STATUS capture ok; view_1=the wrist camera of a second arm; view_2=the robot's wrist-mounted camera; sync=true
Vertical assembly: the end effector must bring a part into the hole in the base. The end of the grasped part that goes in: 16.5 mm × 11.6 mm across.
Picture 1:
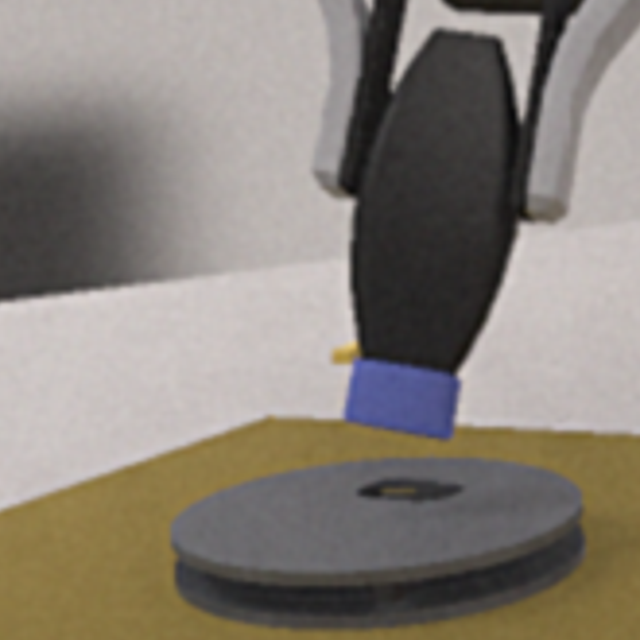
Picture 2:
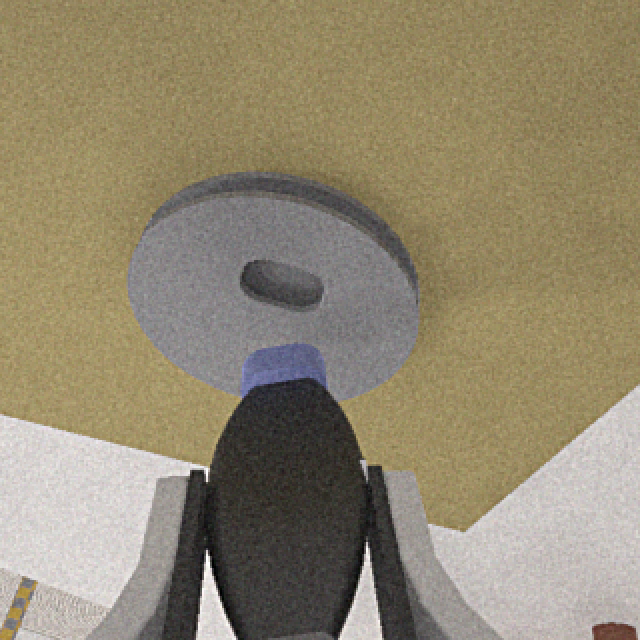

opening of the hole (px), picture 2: [281, 287]
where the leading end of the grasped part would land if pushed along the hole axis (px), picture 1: [403, 508]
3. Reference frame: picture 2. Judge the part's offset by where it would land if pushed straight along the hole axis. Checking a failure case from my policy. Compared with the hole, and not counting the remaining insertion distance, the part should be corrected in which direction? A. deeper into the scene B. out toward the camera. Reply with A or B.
B
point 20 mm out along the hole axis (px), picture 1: [400, 362]
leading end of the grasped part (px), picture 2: [284, 368]
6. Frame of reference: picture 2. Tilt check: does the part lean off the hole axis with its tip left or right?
left
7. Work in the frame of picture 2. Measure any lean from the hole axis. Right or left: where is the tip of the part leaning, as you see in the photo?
left
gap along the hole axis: 12 mm
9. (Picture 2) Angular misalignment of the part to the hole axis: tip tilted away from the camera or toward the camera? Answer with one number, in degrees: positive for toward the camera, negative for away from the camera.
-20
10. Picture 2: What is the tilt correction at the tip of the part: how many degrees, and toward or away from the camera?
20° toward the camera
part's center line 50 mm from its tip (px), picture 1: [454, 109]
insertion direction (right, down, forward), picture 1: [0.08, 0.99, 0.06]
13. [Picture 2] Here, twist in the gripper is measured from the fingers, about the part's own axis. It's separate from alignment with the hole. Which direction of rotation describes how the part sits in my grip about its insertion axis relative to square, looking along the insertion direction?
Counterclockwise
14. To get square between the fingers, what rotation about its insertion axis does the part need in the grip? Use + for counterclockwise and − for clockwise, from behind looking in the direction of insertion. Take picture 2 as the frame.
-10°
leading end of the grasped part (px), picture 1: [397, 430]
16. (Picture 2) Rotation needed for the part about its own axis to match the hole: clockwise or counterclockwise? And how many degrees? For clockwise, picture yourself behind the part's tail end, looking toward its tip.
clockwise, 26°
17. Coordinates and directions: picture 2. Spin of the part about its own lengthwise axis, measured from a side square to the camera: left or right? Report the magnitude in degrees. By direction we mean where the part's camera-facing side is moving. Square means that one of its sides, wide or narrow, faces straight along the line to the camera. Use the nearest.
left, 10°
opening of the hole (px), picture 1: [410, 489]
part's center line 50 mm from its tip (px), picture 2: [287, 568]
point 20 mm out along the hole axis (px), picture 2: [263, 364]
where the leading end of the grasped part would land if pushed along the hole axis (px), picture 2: [293, 326]
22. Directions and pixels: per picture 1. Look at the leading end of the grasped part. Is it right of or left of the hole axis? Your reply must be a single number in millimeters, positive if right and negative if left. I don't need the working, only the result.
-1
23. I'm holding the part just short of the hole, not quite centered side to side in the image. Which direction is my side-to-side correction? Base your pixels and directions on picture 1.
Rightward.
